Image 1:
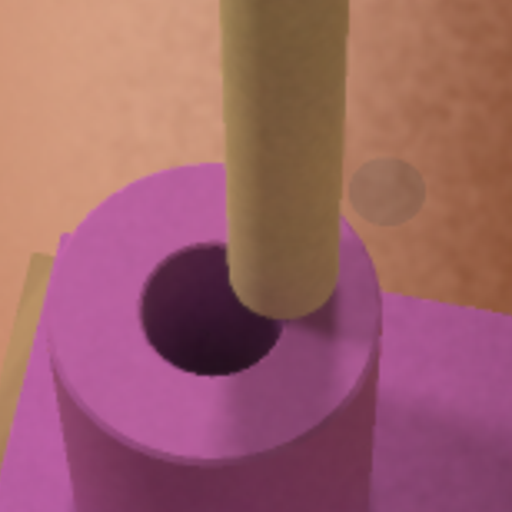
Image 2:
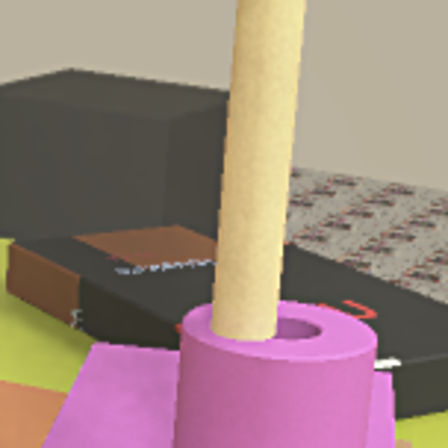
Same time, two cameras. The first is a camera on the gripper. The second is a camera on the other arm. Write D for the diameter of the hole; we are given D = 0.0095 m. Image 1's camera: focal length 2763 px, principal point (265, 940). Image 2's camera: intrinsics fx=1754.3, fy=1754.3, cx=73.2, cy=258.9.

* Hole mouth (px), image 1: (213, 309)
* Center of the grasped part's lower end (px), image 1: (283, 269)
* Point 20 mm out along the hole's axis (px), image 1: (205, 140)
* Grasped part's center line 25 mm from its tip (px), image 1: (284, 47)
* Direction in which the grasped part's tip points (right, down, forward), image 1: [0.00, 0.27, 0.96]
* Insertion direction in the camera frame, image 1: [0.00, 0.27, 0.96]
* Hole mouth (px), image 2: (279, 326)
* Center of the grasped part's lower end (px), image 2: (242, 330)
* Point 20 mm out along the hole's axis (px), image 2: (295, 154)
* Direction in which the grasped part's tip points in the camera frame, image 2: [-0.06, 0.96, 0.26]
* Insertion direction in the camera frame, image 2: [-0.06, 0.96, 0.26]
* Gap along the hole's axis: 0.1 mm
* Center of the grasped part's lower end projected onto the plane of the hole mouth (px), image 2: (242, 332)
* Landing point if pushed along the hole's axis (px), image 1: (283, 270)
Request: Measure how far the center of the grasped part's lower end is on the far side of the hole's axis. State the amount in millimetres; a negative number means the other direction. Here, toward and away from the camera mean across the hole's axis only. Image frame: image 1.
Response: 2.7
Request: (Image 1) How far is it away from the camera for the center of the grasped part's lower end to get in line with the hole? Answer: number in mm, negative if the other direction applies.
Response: -2.7
